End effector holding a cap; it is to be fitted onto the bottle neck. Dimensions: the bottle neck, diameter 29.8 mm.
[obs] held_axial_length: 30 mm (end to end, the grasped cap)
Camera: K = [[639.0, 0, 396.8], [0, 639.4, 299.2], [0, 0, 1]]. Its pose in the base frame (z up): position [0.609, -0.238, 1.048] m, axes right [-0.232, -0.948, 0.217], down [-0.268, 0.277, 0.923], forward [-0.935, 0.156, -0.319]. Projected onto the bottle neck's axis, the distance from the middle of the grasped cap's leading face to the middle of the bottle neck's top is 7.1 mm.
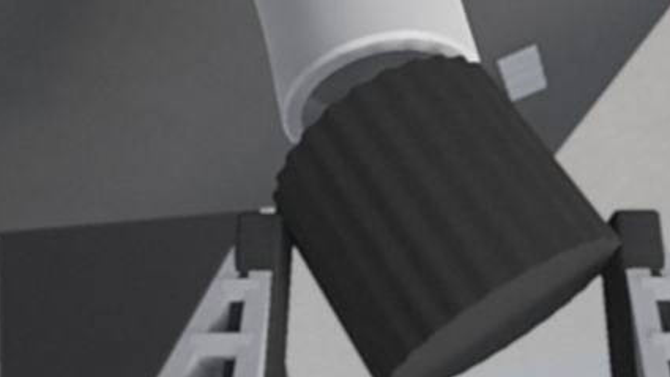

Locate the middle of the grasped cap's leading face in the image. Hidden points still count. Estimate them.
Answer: (386, 156)

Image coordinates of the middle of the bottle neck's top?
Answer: (384, 110)

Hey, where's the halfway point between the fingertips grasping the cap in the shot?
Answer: (444, 223)

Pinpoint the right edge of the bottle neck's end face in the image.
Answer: (480, 84)

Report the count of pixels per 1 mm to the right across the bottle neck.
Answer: 6.9

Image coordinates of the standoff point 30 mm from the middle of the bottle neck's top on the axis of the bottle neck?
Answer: (433, 300)

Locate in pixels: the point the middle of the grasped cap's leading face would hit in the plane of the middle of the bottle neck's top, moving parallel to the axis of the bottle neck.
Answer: (376, 115)

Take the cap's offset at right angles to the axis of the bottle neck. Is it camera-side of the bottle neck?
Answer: No.

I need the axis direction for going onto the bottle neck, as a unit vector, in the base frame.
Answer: [0.00, 0.00, -1.00]

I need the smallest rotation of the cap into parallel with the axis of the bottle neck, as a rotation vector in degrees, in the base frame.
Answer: [-18, 3, 0]

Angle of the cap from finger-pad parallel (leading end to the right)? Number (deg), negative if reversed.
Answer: -31.1

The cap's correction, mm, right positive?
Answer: 1.3 mm

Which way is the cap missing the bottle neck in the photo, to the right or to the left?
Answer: It's missing it to the left.

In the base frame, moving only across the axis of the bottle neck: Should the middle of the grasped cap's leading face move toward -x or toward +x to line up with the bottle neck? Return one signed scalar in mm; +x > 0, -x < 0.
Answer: 0.5

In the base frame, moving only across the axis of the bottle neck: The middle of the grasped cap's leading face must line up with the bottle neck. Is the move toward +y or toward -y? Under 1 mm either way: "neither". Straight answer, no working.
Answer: -y

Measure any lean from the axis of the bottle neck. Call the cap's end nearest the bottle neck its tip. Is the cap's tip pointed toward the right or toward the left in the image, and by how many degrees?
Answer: Toward the left, 18.0°

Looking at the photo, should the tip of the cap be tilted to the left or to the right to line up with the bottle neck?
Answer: To the right.
